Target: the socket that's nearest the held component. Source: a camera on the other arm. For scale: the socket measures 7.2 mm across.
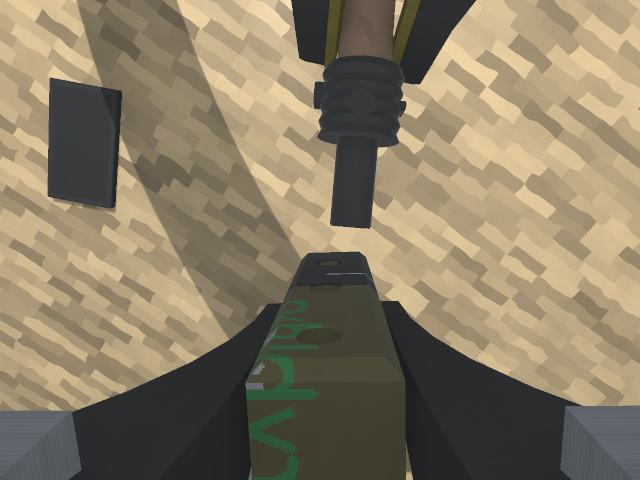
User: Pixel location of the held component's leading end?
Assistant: [350, 227]

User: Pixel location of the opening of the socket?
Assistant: [318, 334]

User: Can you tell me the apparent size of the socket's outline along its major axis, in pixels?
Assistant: 46 px

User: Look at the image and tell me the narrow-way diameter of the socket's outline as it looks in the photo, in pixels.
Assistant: 18 px

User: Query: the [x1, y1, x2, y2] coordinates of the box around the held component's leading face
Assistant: [329, 225, 370, 228]

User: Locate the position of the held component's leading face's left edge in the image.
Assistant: [329, 225]

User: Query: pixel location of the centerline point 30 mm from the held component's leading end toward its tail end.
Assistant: [367, 28]

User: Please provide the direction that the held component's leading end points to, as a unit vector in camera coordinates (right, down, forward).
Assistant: [-0.08, 1.00, 0.05]

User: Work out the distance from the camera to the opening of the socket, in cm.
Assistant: 6.5 cm

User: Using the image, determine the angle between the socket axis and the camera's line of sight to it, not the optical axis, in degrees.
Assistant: 68 degrees

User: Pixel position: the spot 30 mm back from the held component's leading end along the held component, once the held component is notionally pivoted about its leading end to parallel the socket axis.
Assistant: [344, 19]

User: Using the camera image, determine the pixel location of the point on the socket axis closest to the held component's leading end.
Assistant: [314, 230]

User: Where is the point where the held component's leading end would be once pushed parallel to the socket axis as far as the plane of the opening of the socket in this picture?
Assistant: [352, 327]

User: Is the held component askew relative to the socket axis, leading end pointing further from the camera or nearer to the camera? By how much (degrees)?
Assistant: nearer, 6 degrees

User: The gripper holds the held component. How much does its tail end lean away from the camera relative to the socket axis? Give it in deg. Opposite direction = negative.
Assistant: 6

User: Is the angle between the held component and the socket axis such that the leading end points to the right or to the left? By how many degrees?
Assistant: left, 7 degrees

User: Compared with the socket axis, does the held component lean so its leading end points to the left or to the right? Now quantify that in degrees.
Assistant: left, 7 degrees

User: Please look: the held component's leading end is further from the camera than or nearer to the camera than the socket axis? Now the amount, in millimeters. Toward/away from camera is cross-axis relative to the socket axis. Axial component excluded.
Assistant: further, 2.4 mm
